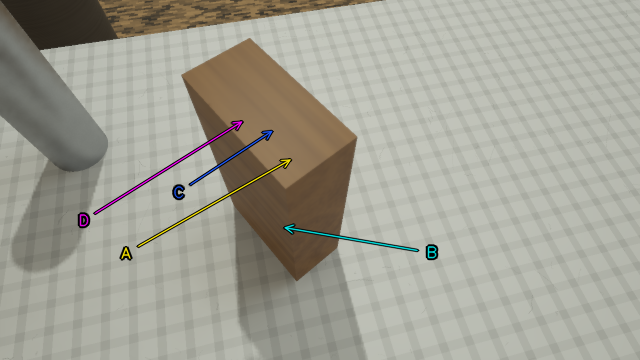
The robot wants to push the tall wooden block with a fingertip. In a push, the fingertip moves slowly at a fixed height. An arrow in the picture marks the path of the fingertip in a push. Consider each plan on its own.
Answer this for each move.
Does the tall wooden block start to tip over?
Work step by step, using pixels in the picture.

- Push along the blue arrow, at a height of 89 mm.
Center of mass: [277, 181]
Path: [190, 184] to [271, 131]
The push is 89 mm up, and the edge of the base is 14 mm past the center of mass.
Tipping takes table friction over about 0.2, and most tables have more.
Answer: Yes

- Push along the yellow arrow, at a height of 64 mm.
Center of mass: [277, 181]
Path: [138, 246] to [289, 160]
The push is 64 mm up, and the edge of the base is 15 mm past the center of mass.
Tipping takes table friction over about 0.2, and most tables have more.
Answer: Yes
